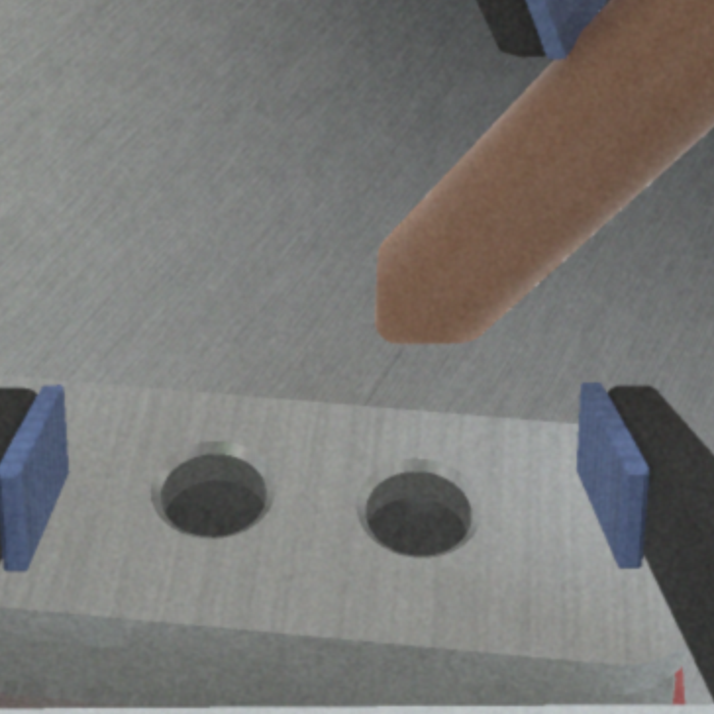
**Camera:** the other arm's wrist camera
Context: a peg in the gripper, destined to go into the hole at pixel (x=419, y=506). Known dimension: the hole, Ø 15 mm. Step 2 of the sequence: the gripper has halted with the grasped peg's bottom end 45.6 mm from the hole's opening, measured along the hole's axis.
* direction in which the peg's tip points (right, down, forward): [-0.50, 0.50, 0.71]
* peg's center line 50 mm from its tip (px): (690, 35)
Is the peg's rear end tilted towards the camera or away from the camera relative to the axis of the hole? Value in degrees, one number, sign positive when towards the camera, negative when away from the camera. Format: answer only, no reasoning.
+5
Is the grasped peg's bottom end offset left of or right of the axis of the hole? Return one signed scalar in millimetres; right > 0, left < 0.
-5.2
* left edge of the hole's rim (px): (365, 502)
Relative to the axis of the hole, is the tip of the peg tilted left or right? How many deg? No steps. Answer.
left, 30°
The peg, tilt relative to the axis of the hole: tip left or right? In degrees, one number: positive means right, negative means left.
-30
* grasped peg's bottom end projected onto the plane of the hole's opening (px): (376, 566)
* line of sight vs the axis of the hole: 38°
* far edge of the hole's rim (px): (422, 465)
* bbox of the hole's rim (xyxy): [365, 465, 472, 550]
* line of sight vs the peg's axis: 48°
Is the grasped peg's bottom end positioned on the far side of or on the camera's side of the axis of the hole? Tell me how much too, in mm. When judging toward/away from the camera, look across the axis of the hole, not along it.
camera's side, 10.7 mm
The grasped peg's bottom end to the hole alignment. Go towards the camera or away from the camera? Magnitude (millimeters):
away, 10.7 mm
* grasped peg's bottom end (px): (391, 327)
